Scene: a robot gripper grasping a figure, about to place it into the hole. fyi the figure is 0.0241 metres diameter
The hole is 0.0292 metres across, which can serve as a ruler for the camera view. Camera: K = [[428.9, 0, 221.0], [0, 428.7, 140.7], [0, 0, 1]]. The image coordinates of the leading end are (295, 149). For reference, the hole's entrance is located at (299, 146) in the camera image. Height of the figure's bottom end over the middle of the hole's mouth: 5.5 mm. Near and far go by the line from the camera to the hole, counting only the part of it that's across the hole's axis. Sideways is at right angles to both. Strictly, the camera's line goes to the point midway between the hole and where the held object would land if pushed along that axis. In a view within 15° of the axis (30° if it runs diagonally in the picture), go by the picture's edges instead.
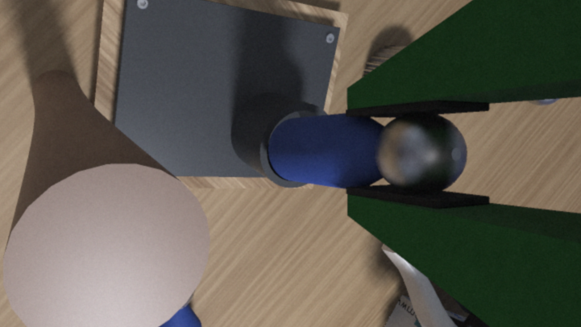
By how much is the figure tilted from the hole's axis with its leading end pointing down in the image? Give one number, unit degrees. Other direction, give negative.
14

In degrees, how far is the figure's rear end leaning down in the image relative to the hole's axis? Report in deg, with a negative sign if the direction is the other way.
-14

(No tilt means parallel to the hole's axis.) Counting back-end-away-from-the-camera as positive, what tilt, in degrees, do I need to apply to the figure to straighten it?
6 degrees

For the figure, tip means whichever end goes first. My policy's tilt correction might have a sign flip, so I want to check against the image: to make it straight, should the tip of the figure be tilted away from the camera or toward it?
The tip should be tilted toward the camera.

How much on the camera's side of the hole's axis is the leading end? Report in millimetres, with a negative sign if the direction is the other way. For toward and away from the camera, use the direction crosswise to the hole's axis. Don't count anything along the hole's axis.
5.1
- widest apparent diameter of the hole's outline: 73 px
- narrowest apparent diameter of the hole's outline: 59 px
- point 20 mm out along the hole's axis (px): (330, 161)
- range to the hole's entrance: 17.3 cm
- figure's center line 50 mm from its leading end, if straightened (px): (393, 198)
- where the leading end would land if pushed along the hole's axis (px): (287, 145)
